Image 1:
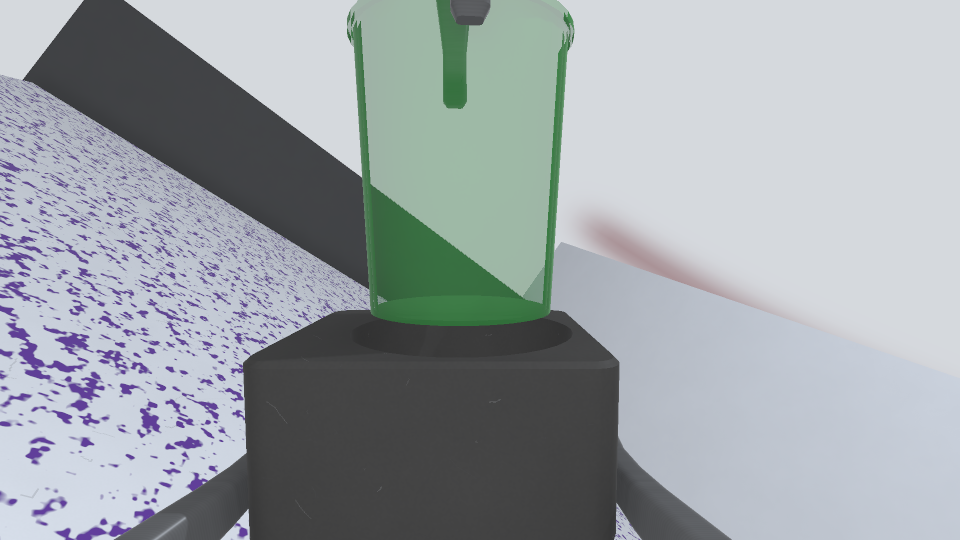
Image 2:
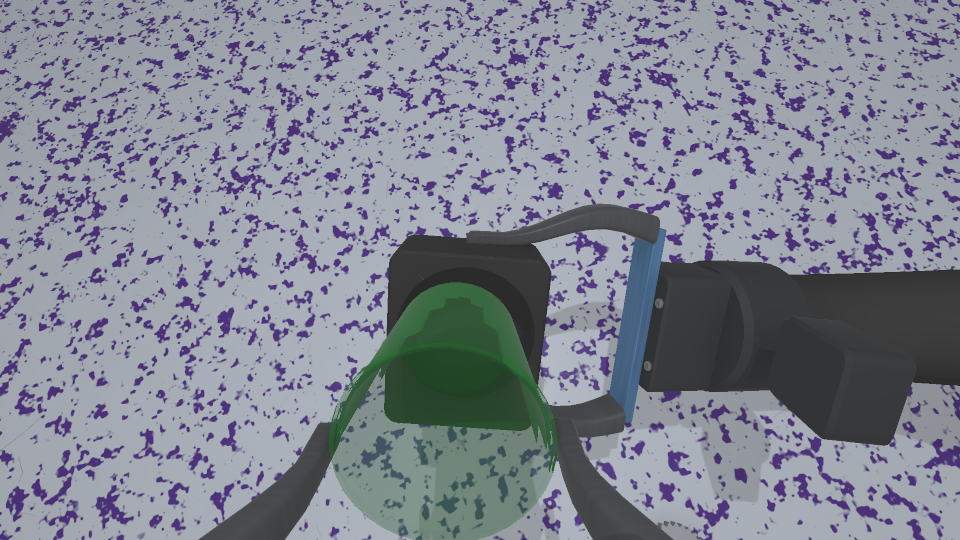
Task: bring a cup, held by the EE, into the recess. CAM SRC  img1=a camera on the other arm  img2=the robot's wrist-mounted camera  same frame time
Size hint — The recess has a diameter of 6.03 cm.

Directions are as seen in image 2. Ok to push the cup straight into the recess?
Yes. It's lined up and straight, so push it straight in.
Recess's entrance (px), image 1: (462, 329)
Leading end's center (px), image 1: (461, 309)
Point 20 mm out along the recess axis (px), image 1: (462, 257)
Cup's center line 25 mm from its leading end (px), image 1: (461, 221)
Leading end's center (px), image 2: (456, 339)
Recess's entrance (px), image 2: (465, 334)
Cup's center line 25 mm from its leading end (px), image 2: (453, 365)
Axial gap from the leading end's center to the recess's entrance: 5.0 mm
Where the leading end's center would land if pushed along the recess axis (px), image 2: (457, 335)
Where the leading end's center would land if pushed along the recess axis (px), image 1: (461, 326)
